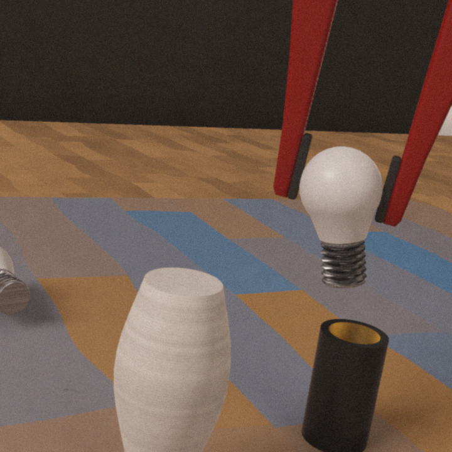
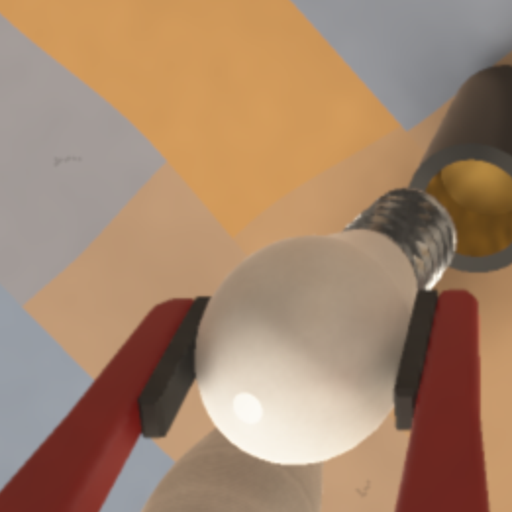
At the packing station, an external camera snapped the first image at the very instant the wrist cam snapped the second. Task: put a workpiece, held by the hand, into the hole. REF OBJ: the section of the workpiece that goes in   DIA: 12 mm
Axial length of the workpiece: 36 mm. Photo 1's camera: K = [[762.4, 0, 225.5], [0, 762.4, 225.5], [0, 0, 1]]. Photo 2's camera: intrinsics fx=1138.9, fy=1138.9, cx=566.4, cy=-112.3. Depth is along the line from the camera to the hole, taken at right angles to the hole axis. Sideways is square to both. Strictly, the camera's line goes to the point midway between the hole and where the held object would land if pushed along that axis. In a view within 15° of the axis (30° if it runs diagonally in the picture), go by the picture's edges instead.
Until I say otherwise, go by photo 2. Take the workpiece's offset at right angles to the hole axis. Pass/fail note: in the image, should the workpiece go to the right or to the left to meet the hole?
To the right

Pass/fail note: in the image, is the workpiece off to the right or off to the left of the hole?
Off to the left

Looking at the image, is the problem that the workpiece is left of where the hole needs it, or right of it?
It's left of it.

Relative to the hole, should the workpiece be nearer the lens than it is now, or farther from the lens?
Farther

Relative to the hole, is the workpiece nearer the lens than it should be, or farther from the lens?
Nearer

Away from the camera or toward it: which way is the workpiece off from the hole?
toward

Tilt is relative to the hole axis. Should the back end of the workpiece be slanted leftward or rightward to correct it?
It should be slanted rightward.
